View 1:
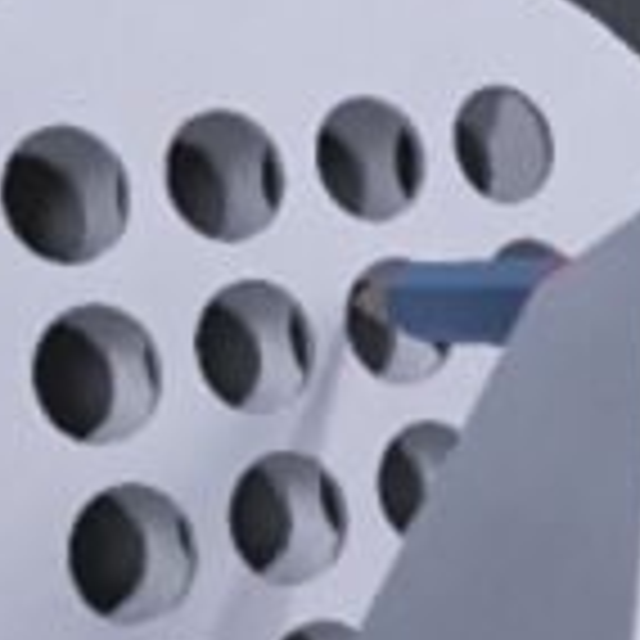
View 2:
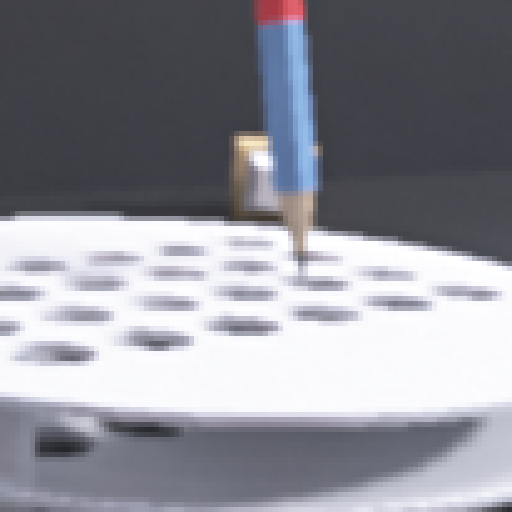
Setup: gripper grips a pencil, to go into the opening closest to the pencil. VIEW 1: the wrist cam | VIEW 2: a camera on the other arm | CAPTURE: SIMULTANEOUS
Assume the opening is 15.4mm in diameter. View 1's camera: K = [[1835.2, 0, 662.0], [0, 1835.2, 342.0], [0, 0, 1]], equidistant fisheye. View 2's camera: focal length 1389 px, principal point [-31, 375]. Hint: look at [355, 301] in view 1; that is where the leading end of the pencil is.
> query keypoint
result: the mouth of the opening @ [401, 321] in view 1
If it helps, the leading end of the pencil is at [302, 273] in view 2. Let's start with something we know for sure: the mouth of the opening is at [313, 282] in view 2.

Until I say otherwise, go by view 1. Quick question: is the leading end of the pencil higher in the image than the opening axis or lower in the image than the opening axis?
Higher
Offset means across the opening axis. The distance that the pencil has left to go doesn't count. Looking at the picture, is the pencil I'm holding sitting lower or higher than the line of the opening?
higher
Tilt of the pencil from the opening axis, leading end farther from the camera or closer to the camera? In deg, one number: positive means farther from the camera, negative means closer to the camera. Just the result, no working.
7
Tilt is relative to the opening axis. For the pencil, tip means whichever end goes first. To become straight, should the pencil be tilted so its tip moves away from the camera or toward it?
It should be tilted so its tip moves toward the camera.
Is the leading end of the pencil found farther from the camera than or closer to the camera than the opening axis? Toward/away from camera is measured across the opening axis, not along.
Closer
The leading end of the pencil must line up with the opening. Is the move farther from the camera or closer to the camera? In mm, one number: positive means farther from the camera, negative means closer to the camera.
6
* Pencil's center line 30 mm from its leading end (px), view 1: [476, 302]
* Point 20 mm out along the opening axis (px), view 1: [496, 299]
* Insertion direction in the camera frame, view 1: [-0.63, 0.11, 0.77]
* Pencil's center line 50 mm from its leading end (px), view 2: [279, 12]
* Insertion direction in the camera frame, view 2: [-0.02, 0.96, 0.26]
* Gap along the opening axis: 0 mm
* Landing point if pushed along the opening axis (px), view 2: [301, 275]
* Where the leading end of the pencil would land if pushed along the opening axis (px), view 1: [352, 301]
